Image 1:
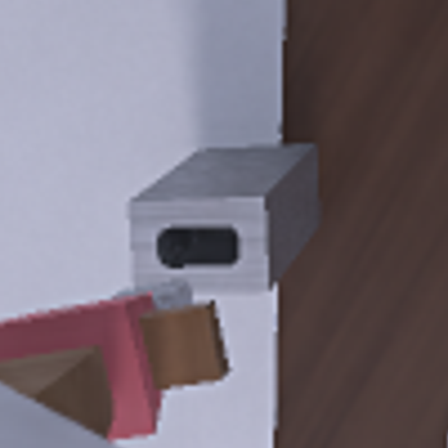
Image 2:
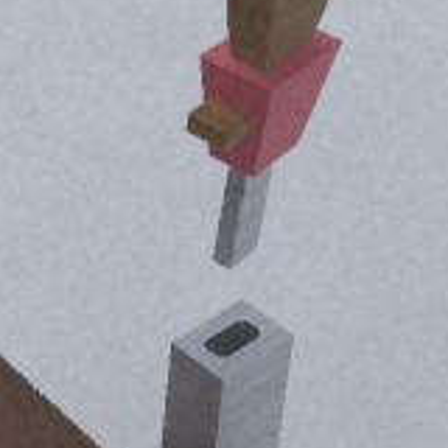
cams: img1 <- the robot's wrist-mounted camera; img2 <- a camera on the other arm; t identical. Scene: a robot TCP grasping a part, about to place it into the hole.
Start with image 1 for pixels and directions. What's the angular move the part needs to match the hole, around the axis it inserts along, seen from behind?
9 degrees clockwise
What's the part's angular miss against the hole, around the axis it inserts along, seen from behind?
9 degrees counterclockwise
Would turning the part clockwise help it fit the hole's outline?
Yes.
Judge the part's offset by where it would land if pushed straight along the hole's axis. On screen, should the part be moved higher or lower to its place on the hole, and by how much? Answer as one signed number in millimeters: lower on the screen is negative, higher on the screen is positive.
+2.4 mm
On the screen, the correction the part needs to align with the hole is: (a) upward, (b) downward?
(a) upward
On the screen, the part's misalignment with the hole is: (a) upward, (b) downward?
(b) downward
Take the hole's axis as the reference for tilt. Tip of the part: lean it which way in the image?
Left
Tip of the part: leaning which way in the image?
Right
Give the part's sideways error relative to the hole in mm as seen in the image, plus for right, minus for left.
-1.2 mm
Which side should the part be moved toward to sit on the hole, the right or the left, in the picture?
right
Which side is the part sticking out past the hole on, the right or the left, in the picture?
left
